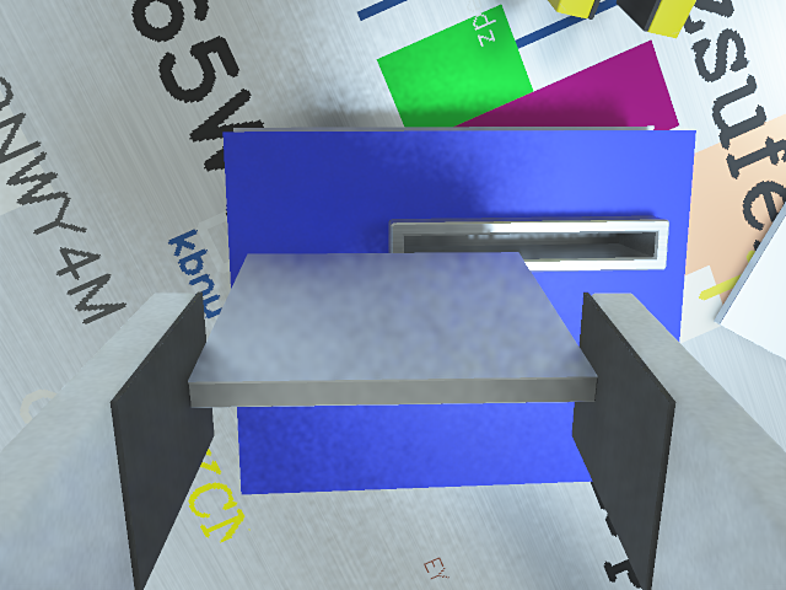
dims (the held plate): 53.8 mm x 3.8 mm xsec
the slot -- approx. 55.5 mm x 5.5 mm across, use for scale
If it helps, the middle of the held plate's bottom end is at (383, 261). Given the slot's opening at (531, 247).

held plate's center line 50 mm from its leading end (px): (393, 376)
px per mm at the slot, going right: 4.5
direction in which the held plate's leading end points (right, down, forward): [-0.04, -0.36, 0.93]
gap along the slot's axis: 11.4 mm
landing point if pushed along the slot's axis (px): (380, 253)
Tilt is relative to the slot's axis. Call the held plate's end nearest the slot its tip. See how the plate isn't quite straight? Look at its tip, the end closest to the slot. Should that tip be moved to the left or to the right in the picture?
Left
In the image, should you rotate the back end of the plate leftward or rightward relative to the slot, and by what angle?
Rightward, 2°
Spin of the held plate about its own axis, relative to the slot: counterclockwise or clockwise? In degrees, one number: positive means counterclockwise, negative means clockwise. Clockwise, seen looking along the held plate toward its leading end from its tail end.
0
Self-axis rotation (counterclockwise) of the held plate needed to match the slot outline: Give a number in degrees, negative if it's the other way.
0
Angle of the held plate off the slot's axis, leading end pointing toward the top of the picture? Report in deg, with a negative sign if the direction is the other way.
9
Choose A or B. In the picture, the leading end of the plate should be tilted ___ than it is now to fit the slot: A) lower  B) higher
A
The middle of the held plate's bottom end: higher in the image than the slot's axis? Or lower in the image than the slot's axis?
lower
